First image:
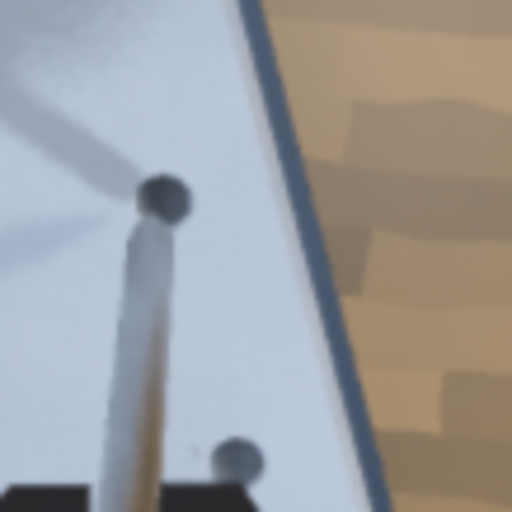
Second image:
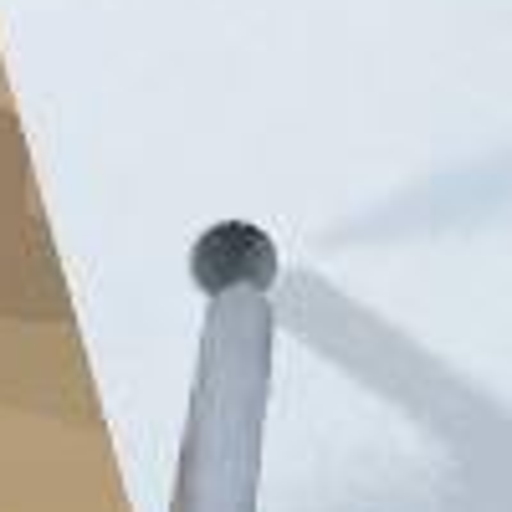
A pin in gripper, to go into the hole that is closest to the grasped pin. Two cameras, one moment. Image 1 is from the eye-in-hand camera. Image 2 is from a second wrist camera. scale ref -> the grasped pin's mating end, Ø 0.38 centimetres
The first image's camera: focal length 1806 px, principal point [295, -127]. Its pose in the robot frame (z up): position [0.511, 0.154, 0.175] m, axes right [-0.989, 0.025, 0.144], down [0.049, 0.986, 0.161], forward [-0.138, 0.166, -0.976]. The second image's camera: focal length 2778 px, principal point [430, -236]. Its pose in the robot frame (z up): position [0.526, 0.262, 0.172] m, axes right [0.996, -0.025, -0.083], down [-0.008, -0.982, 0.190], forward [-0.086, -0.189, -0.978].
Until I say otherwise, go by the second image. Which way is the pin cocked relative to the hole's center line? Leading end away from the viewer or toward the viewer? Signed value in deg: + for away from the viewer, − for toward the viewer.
0

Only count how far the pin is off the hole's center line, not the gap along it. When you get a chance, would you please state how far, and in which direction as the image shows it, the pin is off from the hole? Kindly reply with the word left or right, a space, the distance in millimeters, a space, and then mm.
right 0.7 mm

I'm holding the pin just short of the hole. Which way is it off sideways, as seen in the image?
Right.

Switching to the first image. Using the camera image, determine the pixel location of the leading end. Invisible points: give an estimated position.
[153, 215]

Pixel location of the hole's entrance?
[163, 202]

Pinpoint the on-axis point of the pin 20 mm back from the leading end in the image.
[145, 317]

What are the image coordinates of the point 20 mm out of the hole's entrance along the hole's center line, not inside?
[157, 300]

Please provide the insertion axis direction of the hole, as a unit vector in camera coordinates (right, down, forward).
[-0.05, -0.18, 0.98]

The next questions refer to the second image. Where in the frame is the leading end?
[244, 282]

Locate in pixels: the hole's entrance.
[234, 264]

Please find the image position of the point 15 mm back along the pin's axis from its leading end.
[229, 391]

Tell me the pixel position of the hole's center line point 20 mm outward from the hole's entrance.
[209, 408]

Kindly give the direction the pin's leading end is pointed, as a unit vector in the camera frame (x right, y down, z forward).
[-0.01, -0.17, 0.99]

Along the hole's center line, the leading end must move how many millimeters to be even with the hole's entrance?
2.9 mm

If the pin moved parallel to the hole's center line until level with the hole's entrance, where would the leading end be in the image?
[247, 264]

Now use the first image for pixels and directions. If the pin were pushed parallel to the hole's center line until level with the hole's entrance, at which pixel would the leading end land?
[154, 202]
